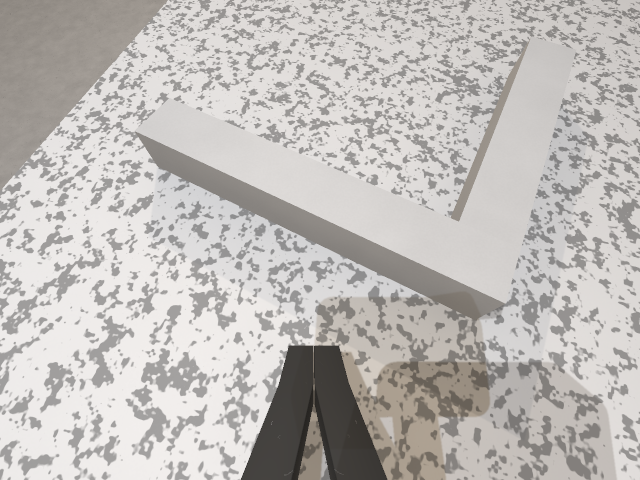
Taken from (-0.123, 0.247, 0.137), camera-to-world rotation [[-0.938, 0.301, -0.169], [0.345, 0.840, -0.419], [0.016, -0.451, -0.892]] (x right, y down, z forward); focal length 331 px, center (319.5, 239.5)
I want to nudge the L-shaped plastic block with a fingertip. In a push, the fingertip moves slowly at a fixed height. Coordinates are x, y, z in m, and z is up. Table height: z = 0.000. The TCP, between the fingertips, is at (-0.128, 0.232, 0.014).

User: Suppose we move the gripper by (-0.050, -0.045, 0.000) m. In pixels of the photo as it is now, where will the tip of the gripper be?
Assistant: (387, 211)

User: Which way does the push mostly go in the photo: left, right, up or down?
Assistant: up

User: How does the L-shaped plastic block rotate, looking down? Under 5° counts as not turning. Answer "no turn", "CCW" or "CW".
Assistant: no turn

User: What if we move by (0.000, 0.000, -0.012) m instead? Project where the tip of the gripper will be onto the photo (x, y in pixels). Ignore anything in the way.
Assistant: (313, 359)

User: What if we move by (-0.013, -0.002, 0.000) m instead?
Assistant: (346, 336)

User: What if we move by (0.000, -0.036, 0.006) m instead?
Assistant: (281, 259)

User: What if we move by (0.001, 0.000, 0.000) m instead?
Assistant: (310, 356)

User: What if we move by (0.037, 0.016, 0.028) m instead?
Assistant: (192, 459)
